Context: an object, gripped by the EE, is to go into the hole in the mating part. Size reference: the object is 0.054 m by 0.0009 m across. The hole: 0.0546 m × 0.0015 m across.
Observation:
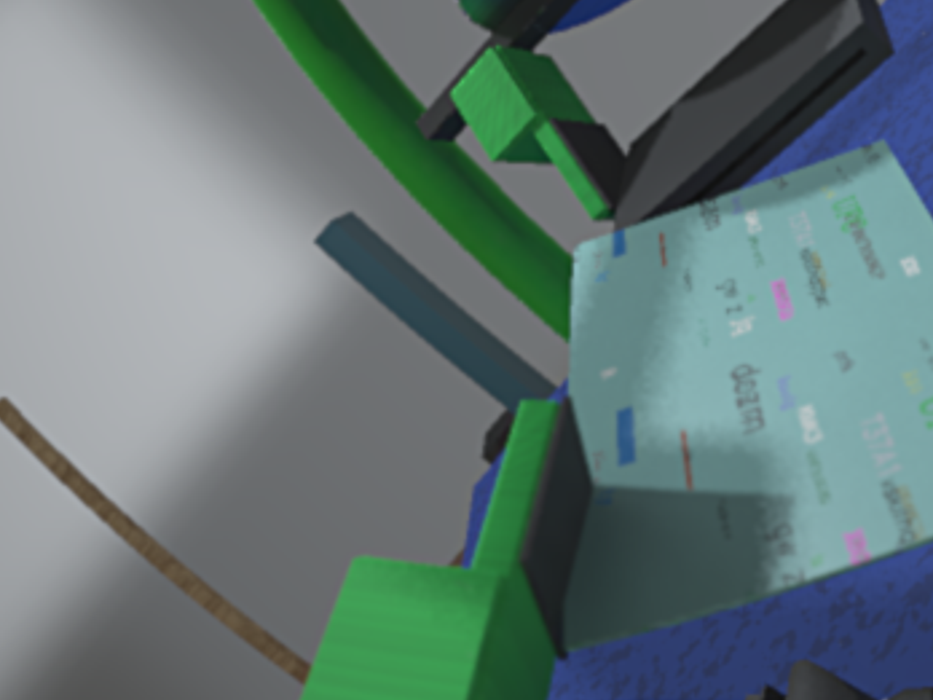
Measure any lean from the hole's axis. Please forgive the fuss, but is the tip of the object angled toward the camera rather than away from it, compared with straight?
No
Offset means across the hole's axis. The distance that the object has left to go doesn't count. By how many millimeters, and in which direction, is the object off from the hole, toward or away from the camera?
2.8 mm away from the camera
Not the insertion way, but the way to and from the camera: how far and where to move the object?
2.8 mm closer to the camera
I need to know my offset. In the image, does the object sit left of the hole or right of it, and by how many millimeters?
Left of it, 2.9 mm
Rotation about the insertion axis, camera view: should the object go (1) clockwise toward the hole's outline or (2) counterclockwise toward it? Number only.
2
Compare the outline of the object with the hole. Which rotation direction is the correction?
Counterclockwise
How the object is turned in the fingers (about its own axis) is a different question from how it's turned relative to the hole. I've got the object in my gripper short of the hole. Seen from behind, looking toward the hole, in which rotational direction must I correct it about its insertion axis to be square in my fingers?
Clockwise
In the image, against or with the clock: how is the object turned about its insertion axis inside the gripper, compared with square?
against the clock
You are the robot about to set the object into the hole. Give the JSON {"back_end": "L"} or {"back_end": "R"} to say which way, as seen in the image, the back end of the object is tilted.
{"back_end": "R"}
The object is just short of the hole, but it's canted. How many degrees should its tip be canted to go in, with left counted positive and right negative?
-6°
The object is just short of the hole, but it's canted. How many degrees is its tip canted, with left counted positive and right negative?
+6°
